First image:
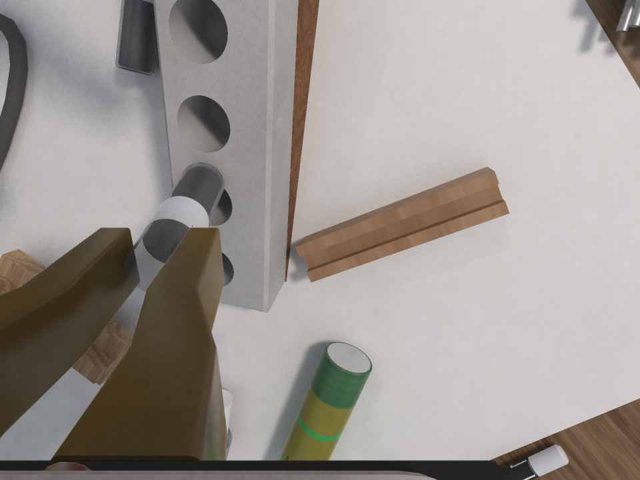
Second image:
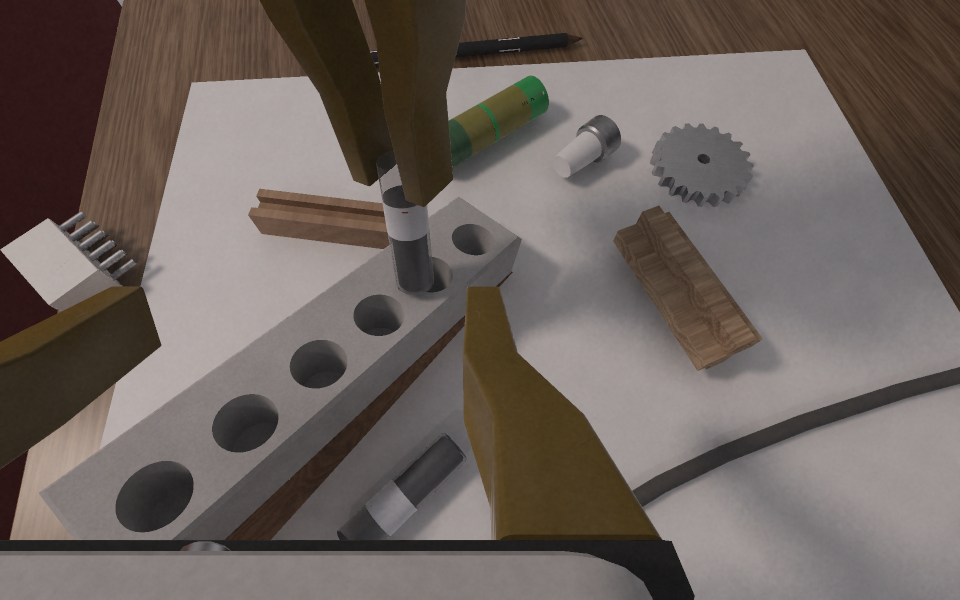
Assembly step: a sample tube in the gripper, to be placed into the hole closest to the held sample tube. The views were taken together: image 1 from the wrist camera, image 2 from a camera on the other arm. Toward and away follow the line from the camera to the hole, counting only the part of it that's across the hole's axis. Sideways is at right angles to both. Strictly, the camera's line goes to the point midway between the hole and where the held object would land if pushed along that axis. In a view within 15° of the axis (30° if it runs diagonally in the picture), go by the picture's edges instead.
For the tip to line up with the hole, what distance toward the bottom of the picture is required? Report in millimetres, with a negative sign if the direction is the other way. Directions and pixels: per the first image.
6.1
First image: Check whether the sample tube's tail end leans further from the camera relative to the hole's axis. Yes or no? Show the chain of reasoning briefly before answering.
Tip at (203, 181)
30 mm back along its center line: (178, 228)
If it were straight, that would be at (153, 221)
The difference has a component of 11.7 px nearer to the camera
At about 2.82 px/mm, that's 11.7 / 2.82 = 4.1 mm
Its tail end leans asin(4.1 / 30) = 8° that way, so its tip points further from the camera
Answer: no
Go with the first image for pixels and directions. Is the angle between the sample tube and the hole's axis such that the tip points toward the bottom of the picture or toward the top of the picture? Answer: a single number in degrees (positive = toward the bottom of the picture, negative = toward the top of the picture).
-11
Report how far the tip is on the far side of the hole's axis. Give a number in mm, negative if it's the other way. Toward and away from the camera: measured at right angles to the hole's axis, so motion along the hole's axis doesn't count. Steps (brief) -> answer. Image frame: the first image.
The first image: tip at (203, 181), hole at (207, 202)
The second image: tip at (415, 283), hole at (429, 273)
Let g be the gap along the axis, d the offset away from the first image's camera, and s the offset downward in the first image
s ≈ -6.1 mm
In the first image it looks -3.9 mm out along the axis: 0.6 g + 0.8 d + 0.03 s = -3.9
In the second image it looks -4.9 mm across the axis (right is positive): 0.99 d - 0.14 s = -4.9
Solving: g = 1.6 mm, d = -5.8 mm
Answer: -5.8
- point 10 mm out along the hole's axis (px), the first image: (193, 215)
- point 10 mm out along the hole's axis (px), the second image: (431, 256)
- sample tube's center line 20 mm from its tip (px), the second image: (409, 240)
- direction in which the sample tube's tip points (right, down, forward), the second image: [0.00, 0.72, 0.69]
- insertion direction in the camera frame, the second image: [-0.16, 0.59, 0.79]
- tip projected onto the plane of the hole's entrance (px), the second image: (415, 286)
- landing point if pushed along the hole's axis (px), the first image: (205, 179)
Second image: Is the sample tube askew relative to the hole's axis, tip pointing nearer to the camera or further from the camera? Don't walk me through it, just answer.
nearer
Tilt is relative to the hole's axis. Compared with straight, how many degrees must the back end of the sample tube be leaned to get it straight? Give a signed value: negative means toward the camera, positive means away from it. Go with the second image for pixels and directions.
-10°
